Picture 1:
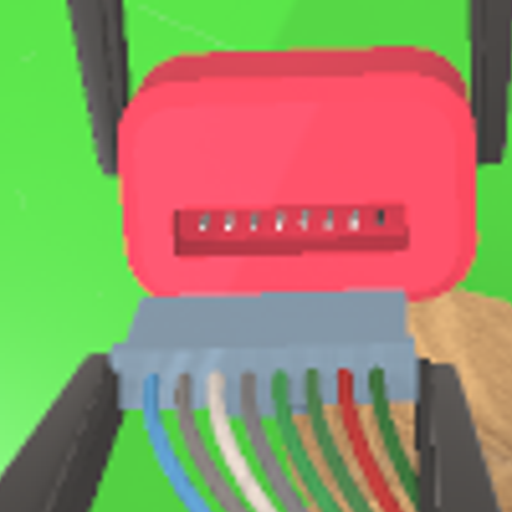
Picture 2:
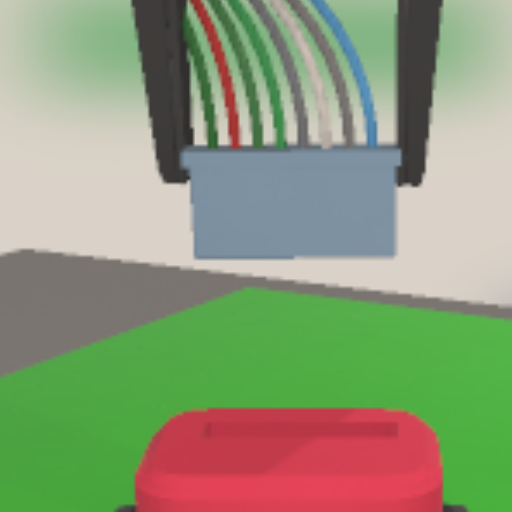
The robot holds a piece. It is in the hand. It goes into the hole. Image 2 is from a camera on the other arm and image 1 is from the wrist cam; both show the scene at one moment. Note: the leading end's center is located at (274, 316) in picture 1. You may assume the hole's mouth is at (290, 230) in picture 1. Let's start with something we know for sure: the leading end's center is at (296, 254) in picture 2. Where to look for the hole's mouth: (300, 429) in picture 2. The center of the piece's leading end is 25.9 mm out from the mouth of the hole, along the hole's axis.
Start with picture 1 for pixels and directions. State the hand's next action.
It's lined up and straight, so guide it straight in.
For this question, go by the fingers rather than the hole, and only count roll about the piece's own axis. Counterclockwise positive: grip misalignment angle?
+3°
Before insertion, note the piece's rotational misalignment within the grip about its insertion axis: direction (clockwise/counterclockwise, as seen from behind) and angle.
Counterclockwise, 3°
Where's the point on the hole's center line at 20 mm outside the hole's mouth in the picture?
(278, 295)
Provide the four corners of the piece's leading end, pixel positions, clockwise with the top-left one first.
(140, 295), (405, 287), (407, 337), (144, 345)
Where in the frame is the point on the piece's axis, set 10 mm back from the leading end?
(267, 357)
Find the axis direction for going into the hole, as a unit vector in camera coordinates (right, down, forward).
[0.02, -0.27, 0.96]
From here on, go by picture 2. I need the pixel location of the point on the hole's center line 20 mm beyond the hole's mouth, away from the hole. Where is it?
(297, 295)
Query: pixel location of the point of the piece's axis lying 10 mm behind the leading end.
(293, 180)
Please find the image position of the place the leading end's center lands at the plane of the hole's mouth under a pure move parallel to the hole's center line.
(300, 429)
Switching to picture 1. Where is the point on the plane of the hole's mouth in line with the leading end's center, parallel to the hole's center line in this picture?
(290, 229)
